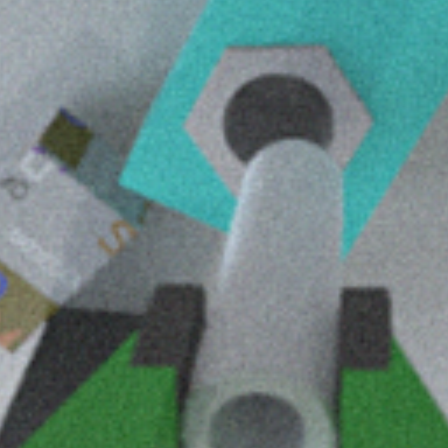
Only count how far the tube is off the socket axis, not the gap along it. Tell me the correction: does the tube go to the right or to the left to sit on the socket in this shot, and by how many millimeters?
To the left, 3.6 millimeters
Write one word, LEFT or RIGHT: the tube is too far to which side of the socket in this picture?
RIGHT
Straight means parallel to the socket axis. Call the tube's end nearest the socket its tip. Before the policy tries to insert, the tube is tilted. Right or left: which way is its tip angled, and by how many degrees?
Right, 2 degrees
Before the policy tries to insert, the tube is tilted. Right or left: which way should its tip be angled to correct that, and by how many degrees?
Left, 2 degrees
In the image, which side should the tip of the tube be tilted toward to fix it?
Left
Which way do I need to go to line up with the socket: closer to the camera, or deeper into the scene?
Closer to the camera.
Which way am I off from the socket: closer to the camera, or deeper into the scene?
Deeper into the scene.
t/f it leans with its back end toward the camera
true
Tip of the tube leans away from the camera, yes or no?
Yes
